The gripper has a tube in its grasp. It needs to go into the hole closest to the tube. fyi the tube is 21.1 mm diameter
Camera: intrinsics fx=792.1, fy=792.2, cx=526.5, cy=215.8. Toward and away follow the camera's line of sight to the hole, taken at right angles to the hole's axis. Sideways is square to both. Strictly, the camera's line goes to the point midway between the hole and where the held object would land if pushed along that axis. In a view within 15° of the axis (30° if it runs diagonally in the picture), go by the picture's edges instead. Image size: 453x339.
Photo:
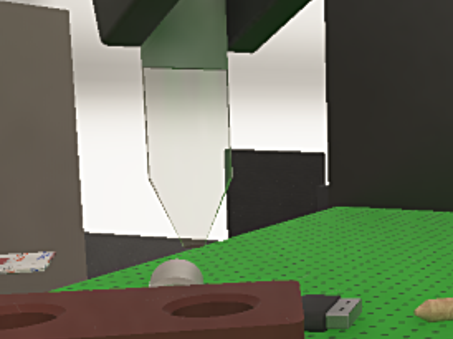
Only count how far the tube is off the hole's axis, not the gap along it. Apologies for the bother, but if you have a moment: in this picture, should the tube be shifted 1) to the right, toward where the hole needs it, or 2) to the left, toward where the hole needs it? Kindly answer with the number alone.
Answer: 1

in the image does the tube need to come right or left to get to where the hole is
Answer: right
